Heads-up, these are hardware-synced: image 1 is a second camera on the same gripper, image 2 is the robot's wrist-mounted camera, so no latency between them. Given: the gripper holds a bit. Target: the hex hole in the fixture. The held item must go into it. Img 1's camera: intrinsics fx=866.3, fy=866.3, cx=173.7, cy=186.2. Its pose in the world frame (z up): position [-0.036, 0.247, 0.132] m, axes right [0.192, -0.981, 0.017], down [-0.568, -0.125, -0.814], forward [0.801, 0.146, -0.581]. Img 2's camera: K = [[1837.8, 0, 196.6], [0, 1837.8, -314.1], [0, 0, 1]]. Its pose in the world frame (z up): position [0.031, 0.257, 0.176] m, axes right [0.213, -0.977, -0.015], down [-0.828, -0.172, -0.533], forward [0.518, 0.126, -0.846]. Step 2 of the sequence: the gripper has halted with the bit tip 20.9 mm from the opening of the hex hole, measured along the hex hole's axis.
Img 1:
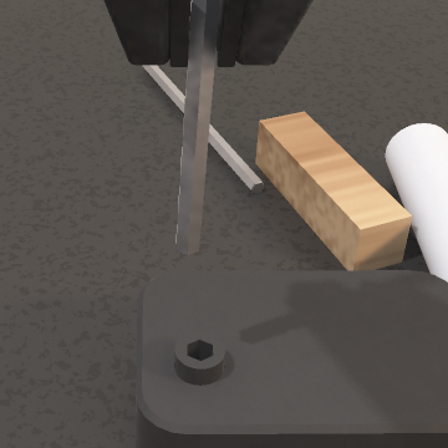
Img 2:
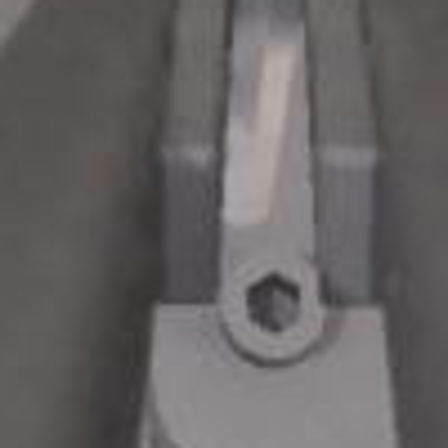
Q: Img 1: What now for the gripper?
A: Move the bit 2.8 mm right and 1.9 mm toward the camera. Then slide it straight in.
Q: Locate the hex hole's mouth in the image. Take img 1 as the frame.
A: x=200, y=350
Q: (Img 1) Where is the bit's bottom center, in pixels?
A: x=187, y=247
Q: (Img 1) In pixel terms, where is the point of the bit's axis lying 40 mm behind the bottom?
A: x=204, y=10
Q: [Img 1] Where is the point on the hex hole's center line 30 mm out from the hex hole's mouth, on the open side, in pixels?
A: x=206, y=210
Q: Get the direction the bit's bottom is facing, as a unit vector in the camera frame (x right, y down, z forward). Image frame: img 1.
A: [-0.05, 0.83, 0.56]
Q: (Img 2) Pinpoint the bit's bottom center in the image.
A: x=242, y=201
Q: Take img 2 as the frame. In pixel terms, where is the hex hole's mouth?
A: x=274, y=303
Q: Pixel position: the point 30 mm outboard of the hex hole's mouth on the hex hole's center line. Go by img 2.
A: x=283, y=191
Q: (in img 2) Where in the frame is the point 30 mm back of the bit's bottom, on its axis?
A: x=262, y=36
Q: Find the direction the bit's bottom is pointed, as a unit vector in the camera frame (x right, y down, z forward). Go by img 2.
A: [-0.02, 0.55, 0.83]
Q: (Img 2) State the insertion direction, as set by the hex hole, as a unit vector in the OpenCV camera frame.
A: [0.02, 0.53, 0.85]
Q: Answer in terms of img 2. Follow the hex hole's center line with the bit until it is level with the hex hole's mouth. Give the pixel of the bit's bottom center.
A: x=241, y=277
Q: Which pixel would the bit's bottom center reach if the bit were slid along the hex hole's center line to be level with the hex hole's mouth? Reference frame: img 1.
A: x=184, y=341
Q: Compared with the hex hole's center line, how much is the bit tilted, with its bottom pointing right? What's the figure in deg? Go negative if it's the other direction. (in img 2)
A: -2
